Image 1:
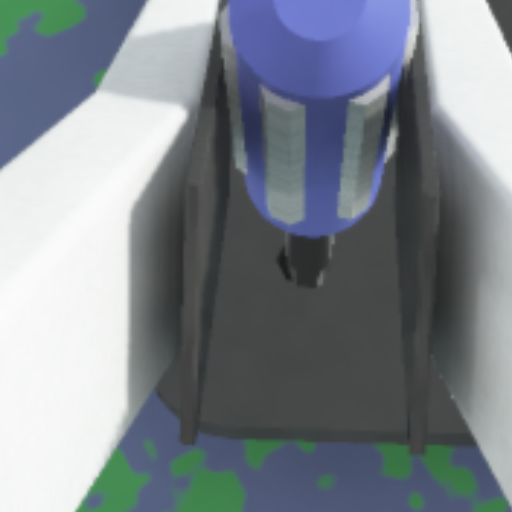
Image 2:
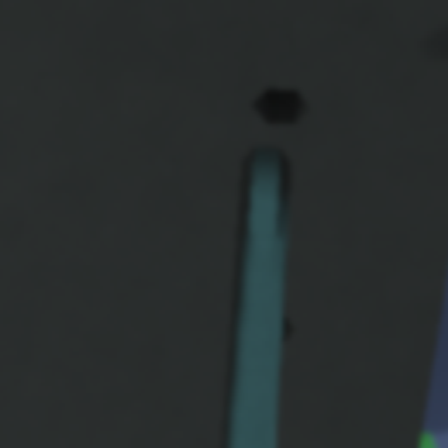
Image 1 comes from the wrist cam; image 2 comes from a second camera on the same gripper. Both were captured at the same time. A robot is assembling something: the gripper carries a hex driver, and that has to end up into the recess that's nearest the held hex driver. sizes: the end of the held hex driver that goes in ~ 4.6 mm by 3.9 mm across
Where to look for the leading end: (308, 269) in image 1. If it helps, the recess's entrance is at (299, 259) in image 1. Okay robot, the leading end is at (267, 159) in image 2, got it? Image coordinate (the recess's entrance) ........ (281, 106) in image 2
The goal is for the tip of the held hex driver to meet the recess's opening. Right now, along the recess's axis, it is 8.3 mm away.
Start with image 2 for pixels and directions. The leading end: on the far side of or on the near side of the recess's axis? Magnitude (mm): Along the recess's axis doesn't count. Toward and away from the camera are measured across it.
near side, 2.4 mm

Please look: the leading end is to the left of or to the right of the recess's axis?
left

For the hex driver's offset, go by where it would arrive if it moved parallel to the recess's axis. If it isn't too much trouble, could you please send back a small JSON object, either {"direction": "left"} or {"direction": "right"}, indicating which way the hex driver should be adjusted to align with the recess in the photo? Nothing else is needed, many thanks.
{"direction": "right"}

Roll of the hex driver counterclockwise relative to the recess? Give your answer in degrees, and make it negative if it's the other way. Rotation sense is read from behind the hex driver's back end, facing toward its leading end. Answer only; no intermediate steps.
-1
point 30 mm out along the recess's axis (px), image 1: (300, 206)
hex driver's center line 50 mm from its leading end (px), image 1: (312, 168)
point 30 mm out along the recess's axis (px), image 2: (264, 374)
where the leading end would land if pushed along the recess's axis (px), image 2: (271, 88)
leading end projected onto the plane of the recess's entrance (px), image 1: (308, 282)
